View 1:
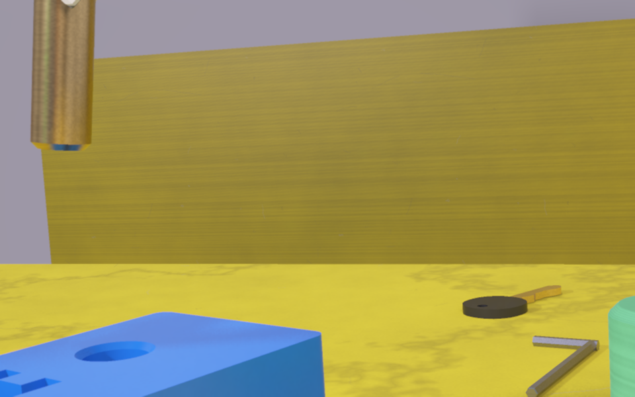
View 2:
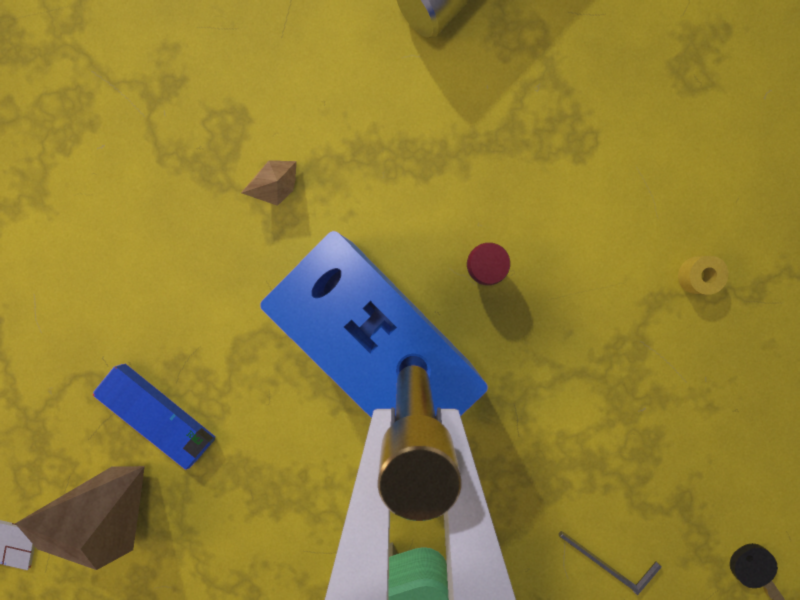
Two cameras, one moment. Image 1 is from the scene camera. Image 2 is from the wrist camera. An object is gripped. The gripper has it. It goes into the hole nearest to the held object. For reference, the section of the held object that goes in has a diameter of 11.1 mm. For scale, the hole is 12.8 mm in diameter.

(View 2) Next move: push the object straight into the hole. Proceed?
No. Swing the object's tail end 6.5° toward the top of the picture, pivoting on its leading end. Move the object 1.1 mm right and 6.7 mm toward the bottom of the picture. Then push it straight in.
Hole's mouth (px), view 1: [115, 351]
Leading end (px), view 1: [60, 149]
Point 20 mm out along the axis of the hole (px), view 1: [106, 247]
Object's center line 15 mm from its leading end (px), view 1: [63, 67]
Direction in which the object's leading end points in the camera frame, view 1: [-0.05, 0.99, 0.10]
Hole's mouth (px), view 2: [413, 370]
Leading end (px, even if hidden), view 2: [413, 379]
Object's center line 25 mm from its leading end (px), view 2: [415, 414]
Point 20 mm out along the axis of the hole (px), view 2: [414, 383]
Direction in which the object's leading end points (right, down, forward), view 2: [0.00, -0.19, 0.98]
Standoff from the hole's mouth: 39.1 mm
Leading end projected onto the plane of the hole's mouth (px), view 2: [410, 355]
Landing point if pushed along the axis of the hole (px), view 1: [79, 355]
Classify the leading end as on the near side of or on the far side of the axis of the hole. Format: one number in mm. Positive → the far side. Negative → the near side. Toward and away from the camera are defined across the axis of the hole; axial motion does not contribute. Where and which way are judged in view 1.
-0.3
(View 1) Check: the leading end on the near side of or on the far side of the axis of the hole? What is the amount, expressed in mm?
0.3 mm to the near side
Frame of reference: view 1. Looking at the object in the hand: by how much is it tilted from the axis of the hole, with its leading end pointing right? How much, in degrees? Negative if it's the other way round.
-6.4
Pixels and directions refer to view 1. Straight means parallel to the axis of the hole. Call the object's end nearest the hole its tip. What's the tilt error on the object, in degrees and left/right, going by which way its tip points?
6.4° left
